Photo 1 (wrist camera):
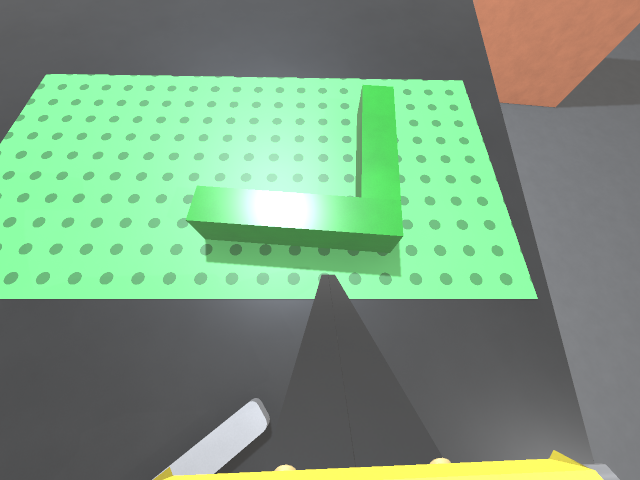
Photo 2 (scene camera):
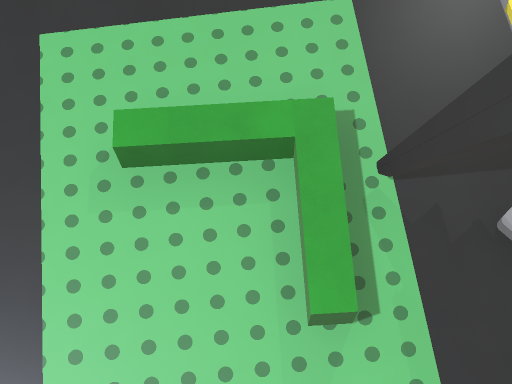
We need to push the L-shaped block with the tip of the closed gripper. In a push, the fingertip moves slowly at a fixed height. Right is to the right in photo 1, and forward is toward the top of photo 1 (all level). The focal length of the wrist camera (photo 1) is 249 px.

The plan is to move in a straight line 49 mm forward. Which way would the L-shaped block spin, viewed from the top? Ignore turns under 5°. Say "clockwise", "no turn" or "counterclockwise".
no turn
